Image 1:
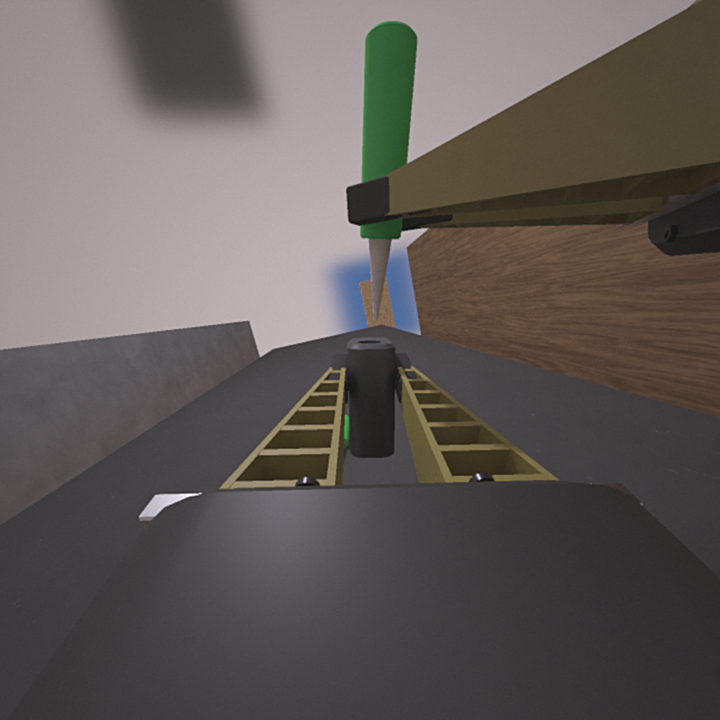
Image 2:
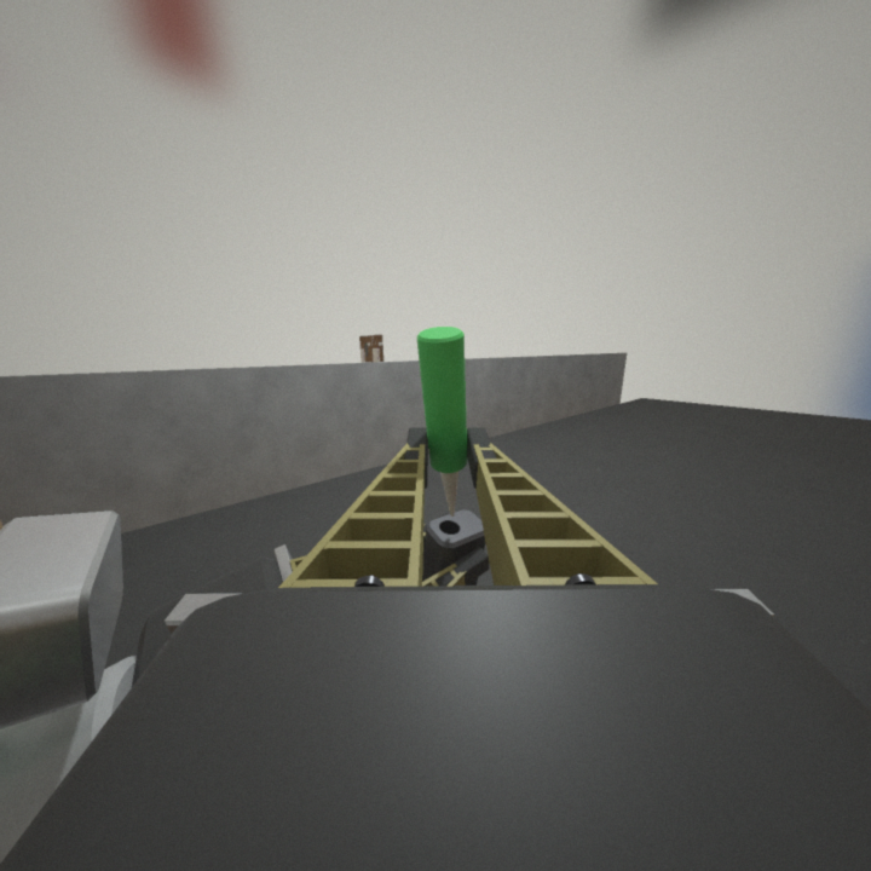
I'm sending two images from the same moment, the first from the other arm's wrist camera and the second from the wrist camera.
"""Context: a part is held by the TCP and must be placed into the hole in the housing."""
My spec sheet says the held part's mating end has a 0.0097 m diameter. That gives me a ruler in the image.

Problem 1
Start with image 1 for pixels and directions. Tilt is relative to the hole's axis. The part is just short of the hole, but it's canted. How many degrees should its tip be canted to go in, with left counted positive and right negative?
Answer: -3°
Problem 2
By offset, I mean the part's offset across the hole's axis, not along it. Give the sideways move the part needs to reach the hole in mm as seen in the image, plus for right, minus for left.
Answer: -3 mm
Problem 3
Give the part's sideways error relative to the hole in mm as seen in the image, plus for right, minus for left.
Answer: +3 mm
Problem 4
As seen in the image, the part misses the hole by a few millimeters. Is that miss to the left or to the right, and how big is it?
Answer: To the right, 3 mm
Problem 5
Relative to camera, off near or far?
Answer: Near
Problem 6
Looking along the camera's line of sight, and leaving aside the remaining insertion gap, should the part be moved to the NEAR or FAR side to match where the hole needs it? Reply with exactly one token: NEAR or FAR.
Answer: FAR
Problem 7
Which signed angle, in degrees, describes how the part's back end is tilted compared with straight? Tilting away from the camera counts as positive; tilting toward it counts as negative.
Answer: -14°
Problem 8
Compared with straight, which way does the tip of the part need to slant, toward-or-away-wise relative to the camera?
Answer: Toward the camera
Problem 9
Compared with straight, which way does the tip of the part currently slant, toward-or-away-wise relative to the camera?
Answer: Away from the camera
